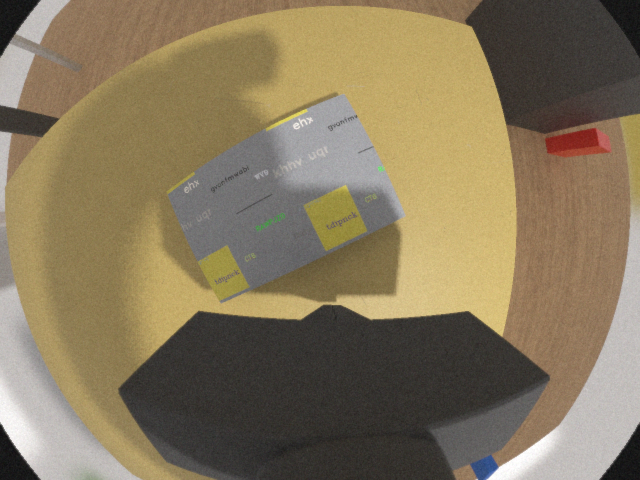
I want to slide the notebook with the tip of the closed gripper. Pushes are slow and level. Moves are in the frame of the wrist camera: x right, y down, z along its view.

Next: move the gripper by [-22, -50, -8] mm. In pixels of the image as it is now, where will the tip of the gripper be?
[297, 234]

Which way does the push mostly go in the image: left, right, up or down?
up

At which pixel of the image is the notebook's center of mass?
[277, 199]

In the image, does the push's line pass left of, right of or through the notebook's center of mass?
Through it

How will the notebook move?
It slides along with almost no turn.
